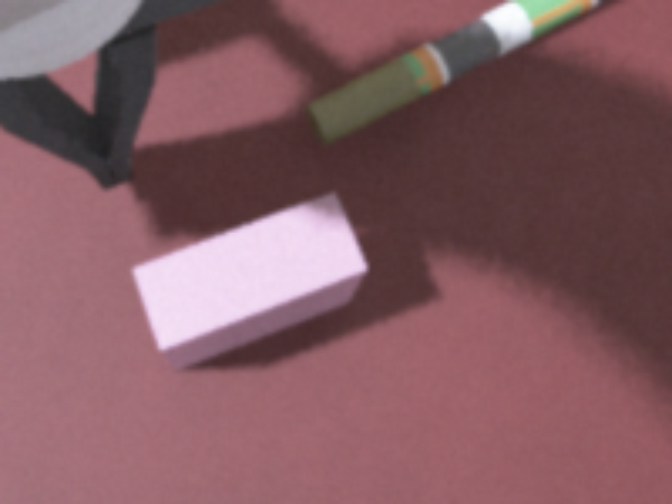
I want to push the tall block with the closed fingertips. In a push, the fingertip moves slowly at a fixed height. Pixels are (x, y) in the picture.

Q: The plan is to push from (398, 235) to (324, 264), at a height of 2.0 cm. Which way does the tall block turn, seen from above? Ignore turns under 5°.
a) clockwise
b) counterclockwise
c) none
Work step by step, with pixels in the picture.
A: In the picture, it goes mostly left.
The center of mass is at (250, 287). Projected to the push's height, it's at (250, 292).
The push's line passes through the center of mass.
Pushing left, through the center of mass, slides it with almost no turn.
Answer: c
